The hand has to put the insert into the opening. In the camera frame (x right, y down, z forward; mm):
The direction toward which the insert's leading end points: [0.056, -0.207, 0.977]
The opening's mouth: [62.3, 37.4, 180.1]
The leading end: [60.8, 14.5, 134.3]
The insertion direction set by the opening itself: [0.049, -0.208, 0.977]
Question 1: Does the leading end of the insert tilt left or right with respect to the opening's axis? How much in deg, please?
0°

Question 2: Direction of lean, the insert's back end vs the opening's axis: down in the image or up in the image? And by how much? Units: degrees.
0°

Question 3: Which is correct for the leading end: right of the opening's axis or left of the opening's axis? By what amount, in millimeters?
0 mm

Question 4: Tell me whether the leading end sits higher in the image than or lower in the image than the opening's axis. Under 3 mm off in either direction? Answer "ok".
Higher
